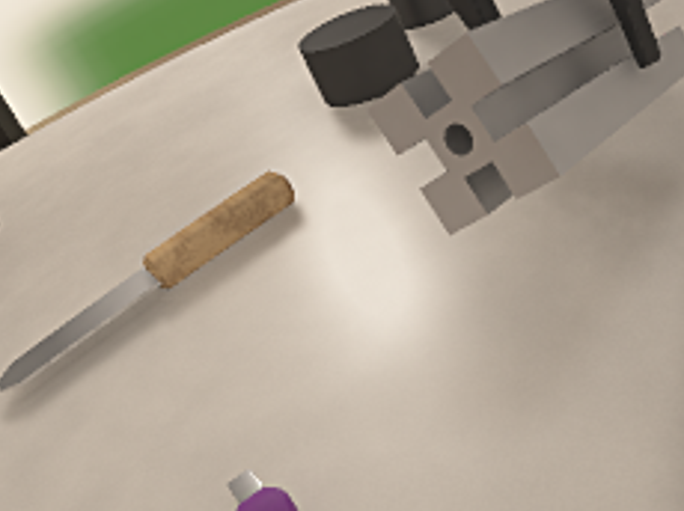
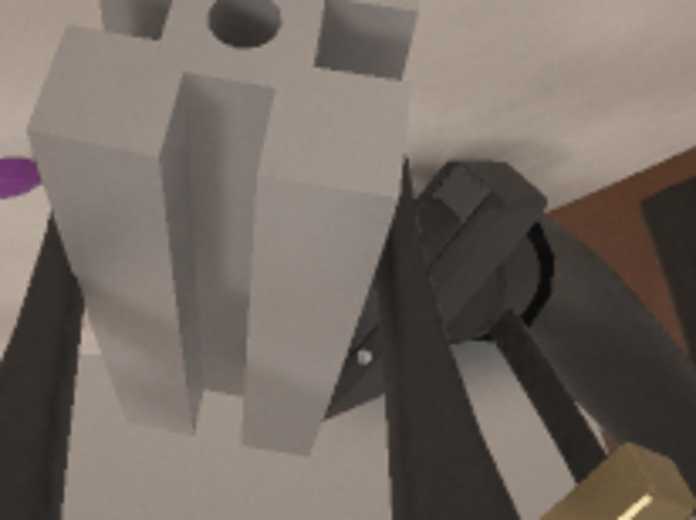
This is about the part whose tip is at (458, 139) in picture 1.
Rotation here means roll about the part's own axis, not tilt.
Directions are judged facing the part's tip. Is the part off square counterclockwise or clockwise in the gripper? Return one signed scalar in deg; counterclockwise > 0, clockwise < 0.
+10
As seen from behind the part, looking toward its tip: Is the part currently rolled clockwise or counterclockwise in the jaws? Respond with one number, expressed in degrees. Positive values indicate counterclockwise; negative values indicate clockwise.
-10
